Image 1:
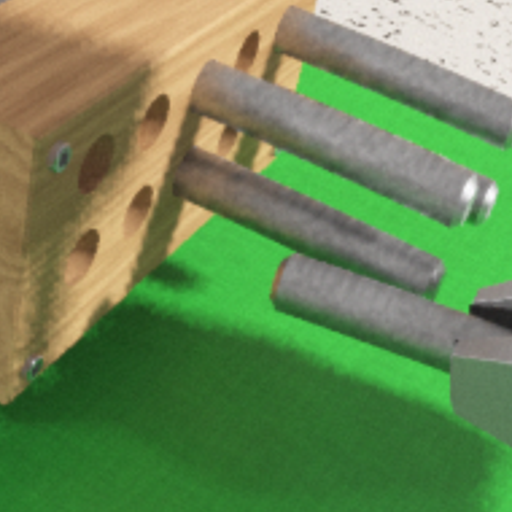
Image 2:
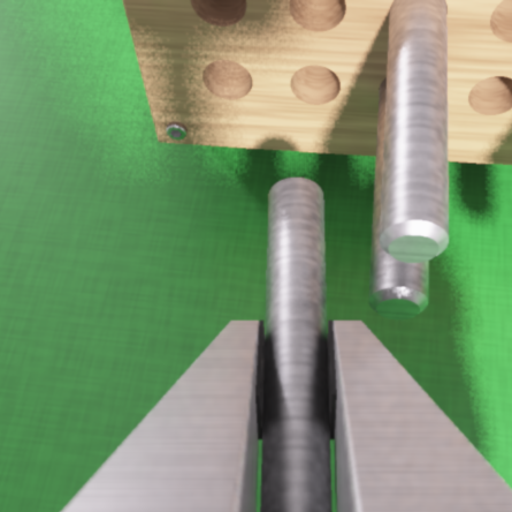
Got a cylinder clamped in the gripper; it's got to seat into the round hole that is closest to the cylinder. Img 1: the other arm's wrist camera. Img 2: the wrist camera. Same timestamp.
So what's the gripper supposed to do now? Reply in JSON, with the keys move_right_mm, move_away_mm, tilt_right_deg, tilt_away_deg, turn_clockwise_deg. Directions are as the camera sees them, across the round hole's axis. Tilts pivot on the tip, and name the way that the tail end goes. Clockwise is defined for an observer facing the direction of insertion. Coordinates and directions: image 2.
{"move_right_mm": 1.6, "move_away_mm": 0.7, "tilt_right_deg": -5, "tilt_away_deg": 5, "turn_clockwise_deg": 0}
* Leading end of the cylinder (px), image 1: (278, 279)
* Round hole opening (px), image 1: (137, 211)
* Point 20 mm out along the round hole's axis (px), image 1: (235, 257)
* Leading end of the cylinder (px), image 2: (296, 191)
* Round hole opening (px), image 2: (315, 85)
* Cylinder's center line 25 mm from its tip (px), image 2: (296, 299)
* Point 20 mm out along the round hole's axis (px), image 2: (307, 159)
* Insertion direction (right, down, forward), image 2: [0.09, -0.89, 0.44]
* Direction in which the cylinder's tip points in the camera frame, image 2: [0.00, -0.86, 0.51]
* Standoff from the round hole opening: 28.8 mm
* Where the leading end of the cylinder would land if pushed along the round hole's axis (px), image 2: (308, 82)
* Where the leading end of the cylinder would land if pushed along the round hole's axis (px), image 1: (134, 211)
